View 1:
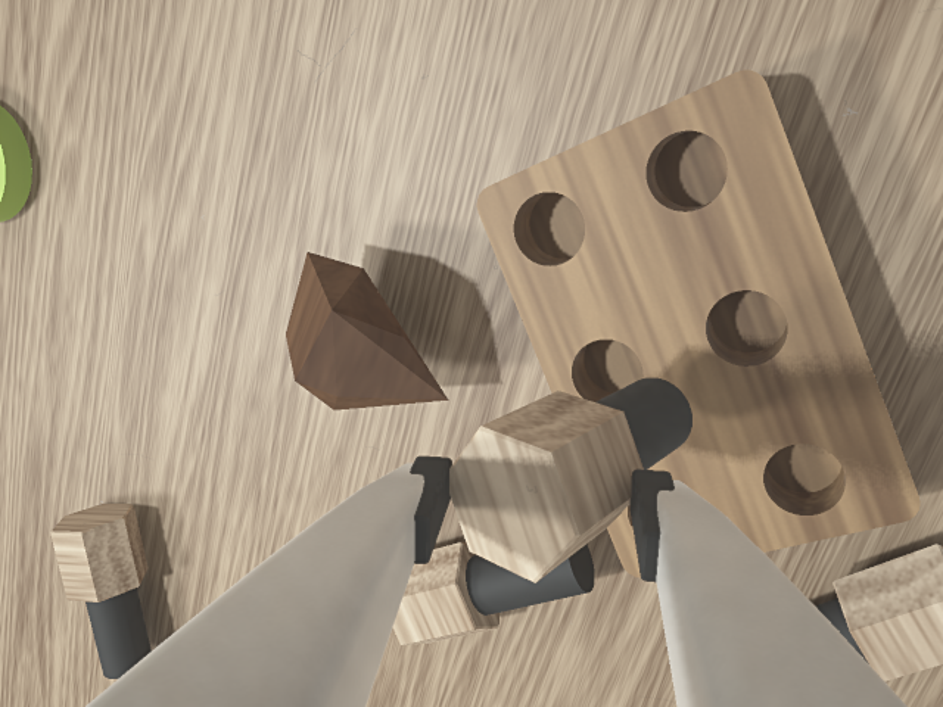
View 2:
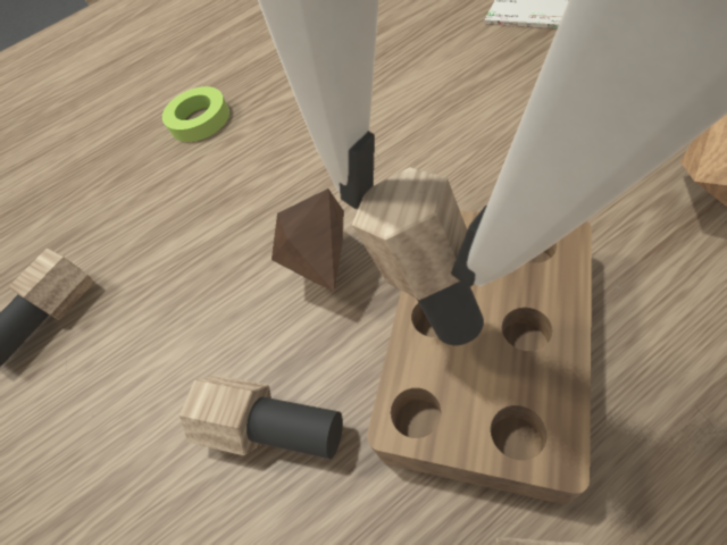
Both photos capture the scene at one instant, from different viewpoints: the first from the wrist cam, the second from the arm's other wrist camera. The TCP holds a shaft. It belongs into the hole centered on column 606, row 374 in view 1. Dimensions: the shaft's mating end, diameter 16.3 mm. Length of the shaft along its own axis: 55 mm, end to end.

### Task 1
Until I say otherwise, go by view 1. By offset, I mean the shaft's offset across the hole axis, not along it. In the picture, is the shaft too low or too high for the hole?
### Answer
It's too low in the picture.
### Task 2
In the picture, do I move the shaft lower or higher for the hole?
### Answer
Move it higher in the picture.
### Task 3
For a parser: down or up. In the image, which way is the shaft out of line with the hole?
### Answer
down
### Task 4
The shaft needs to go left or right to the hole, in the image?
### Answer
Left
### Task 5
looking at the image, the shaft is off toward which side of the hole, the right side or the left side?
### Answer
the right side
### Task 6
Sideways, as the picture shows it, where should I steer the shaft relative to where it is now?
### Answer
Further left
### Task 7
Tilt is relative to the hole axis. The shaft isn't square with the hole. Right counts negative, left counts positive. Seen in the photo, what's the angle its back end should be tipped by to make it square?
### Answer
-17°
